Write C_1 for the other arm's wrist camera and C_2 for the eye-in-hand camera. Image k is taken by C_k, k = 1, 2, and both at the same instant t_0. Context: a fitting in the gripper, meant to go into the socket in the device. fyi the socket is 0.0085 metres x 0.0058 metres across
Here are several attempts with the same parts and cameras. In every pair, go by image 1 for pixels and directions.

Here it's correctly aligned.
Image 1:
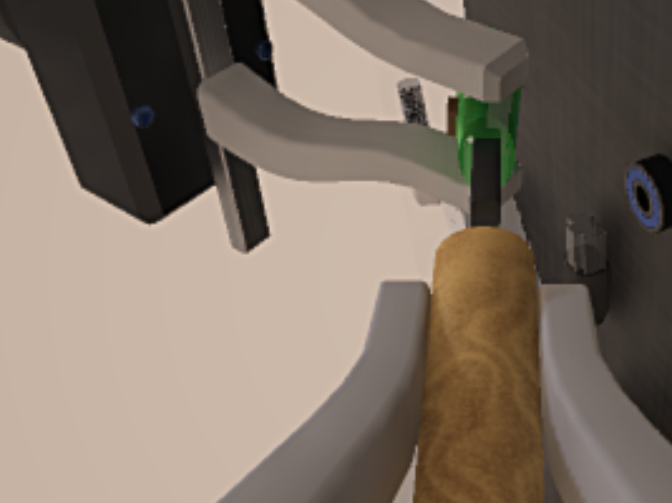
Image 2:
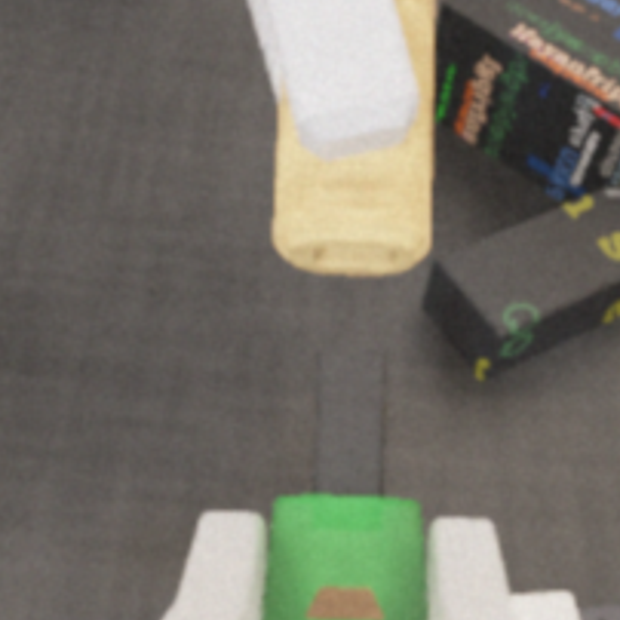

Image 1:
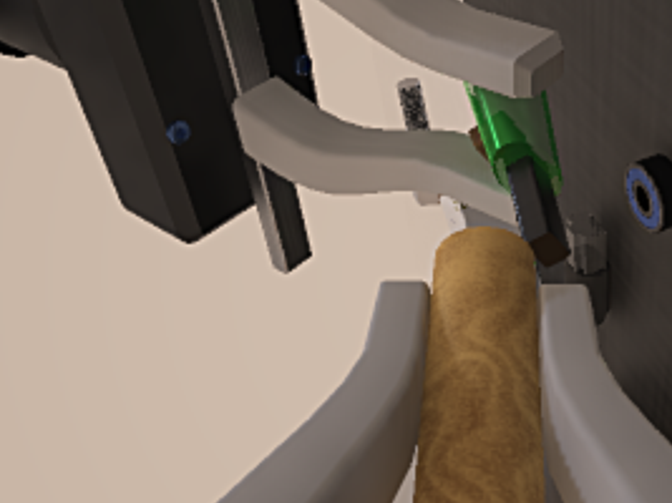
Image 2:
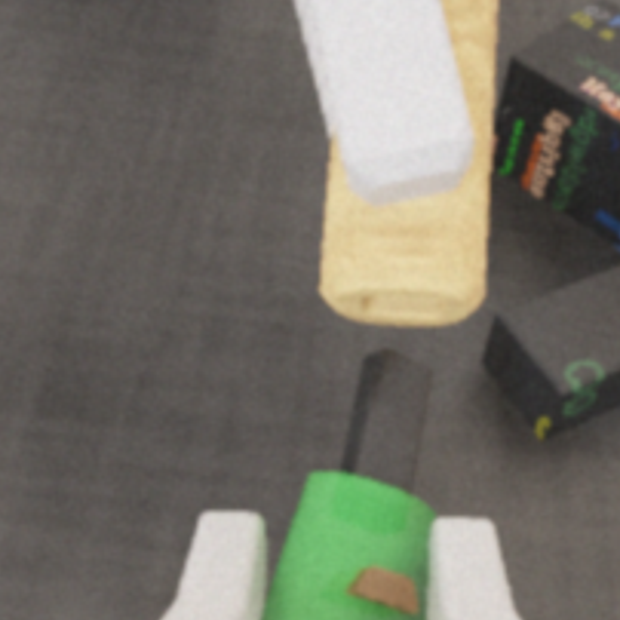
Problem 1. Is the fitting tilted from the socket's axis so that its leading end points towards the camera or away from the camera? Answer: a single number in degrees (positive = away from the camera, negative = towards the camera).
7
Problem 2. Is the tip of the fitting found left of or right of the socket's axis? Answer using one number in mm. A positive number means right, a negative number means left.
9
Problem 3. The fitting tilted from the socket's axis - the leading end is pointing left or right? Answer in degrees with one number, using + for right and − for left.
9
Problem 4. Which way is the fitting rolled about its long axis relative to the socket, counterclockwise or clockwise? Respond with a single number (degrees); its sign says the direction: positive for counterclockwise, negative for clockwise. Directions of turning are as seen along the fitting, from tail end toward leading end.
-34

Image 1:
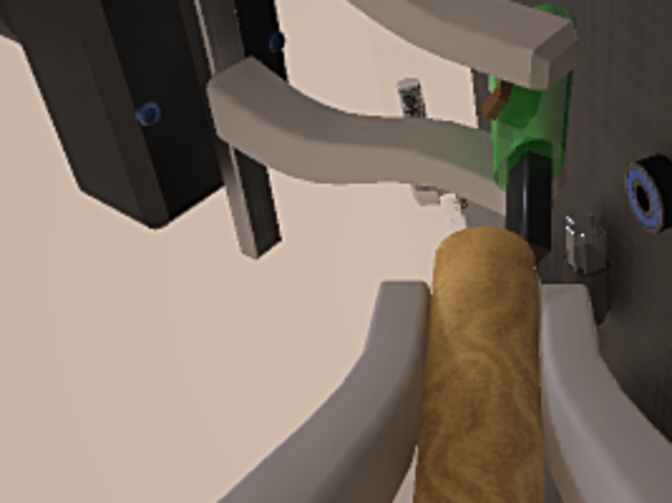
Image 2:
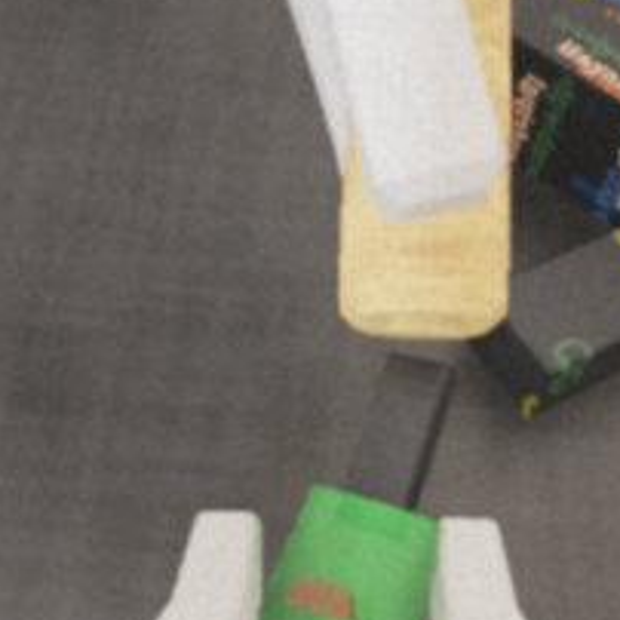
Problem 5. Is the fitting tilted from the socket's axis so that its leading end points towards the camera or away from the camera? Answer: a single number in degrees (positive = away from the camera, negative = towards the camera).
17
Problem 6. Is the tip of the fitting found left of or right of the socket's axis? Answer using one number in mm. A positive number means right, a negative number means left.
6
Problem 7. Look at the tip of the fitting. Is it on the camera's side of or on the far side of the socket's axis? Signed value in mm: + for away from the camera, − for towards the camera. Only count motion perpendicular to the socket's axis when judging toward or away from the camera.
1
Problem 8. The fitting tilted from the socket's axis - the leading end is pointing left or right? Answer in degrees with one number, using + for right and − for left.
-2
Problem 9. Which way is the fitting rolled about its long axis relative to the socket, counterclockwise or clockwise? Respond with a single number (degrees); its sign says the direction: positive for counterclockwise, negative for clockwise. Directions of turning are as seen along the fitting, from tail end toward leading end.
24
